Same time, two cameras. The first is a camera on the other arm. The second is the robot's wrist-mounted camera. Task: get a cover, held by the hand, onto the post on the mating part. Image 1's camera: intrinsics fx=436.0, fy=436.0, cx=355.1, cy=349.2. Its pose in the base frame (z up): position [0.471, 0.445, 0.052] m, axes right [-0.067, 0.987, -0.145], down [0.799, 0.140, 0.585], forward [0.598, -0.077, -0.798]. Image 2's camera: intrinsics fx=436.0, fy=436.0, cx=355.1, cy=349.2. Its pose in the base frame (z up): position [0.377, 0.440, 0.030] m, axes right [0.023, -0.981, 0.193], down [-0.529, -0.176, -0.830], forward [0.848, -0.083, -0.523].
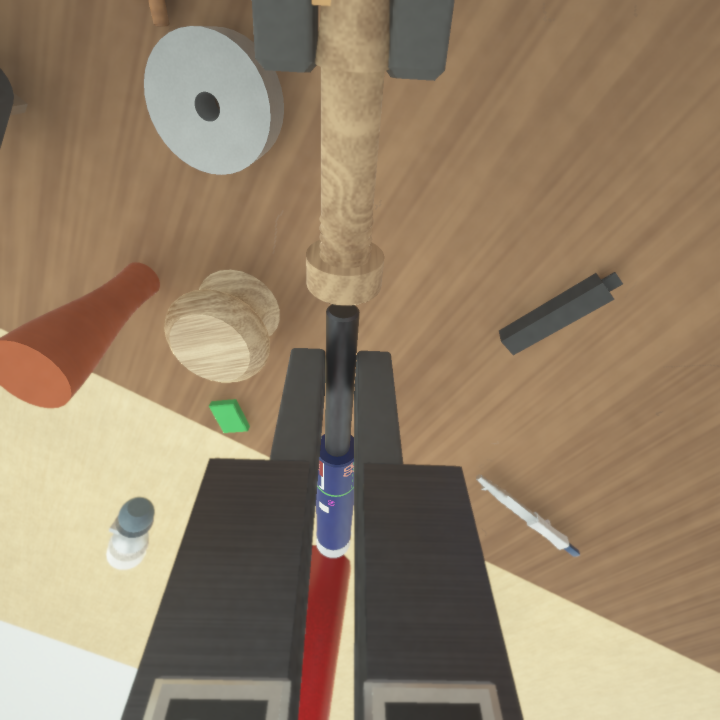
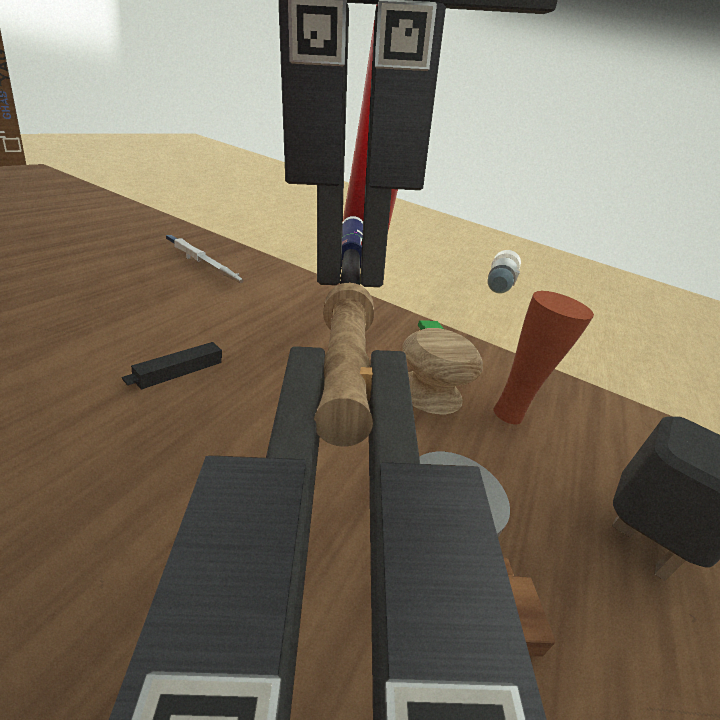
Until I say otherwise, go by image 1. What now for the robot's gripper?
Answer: Move the cover 1.3 mm nearer to the camera. Then slide it straight on.
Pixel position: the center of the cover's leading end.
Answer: x=344, y=284
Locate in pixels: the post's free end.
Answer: x=343, y=309
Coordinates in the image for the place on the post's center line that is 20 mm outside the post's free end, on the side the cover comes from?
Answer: x=346, y=236
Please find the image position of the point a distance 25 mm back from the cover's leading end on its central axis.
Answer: x=348, y=180
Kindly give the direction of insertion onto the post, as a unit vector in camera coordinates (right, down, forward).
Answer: [-0.05, 0.74, 0.67]
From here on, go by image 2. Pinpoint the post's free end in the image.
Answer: x=349, y=296
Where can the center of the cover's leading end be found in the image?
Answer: x=349, y=305
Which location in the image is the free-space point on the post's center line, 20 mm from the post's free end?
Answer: x=348, y=316
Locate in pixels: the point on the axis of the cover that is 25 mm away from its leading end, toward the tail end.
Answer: x=347, y=334
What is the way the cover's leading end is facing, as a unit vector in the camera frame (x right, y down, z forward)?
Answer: [0.00, -0.45, 0.89]
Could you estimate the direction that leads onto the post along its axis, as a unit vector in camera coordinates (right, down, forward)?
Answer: [0.00, -0.45, 0.89]
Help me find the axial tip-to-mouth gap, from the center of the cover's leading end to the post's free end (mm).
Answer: 6.7 mm
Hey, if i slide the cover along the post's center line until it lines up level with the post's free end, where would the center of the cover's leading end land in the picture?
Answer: x=349, y=299
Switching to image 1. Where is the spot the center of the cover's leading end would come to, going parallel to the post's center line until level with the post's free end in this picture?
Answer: x=343, y=306
